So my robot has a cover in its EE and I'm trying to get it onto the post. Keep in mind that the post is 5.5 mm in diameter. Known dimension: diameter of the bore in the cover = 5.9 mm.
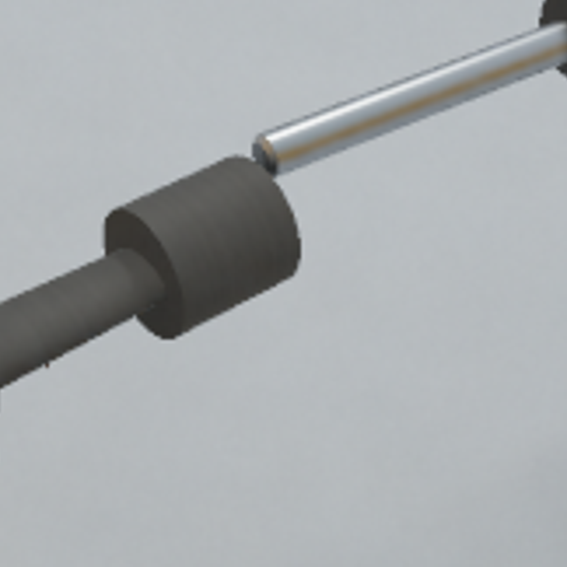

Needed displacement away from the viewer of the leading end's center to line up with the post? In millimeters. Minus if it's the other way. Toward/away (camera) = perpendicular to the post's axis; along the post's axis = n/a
-4.2

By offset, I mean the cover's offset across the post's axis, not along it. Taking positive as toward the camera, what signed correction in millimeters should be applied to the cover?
+4.2 mm

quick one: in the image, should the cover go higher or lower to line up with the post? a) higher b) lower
a

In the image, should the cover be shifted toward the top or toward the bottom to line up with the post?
Toward the top

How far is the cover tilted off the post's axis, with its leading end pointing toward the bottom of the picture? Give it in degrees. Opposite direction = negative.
-3

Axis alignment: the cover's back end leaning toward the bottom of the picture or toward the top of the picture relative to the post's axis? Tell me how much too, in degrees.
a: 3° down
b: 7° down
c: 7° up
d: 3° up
a

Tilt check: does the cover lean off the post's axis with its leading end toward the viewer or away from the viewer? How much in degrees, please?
away, 5°
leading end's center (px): (259, 217)
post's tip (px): (260, 158)
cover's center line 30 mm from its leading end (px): (39, 325)
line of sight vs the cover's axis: 61°
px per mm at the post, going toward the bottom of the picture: 8.7

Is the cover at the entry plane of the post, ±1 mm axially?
yes
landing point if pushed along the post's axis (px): (266, 214)
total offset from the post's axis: 7.6 mm
